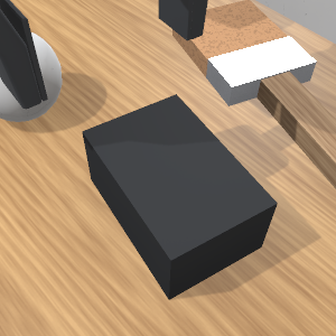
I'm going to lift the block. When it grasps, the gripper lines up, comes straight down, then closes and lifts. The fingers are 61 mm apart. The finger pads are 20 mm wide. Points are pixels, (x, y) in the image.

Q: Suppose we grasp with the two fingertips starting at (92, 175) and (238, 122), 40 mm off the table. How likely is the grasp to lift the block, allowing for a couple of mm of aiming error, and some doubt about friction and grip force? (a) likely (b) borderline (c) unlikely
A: c
